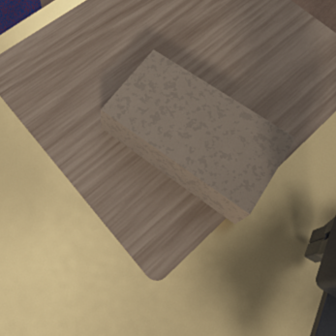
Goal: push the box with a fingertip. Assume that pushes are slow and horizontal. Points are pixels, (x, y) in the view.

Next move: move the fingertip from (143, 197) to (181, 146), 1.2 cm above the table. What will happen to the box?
It slides along with almost no turn.

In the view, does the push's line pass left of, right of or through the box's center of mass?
Through it

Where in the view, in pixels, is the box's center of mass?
(192, 132)

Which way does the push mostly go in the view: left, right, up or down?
up
